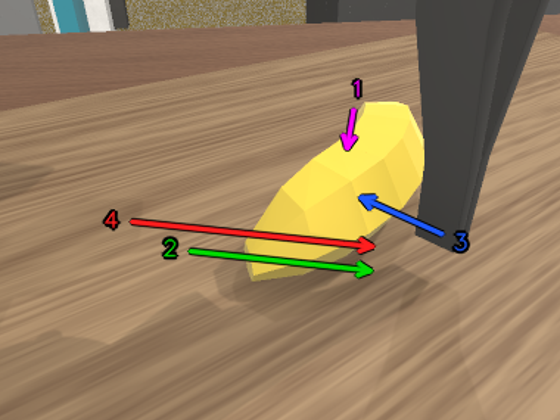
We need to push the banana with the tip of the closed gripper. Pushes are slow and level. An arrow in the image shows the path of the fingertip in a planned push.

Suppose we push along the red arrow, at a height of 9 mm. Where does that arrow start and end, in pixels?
From (132, 221) to (372, 246)

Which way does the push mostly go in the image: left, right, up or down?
right

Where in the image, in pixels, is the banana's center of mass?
(362, 169)

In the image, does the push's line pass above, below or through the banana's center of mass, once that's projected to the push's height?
Below it

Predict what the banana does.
It slides, and turns counterclockwise by about 40° (seen from above).
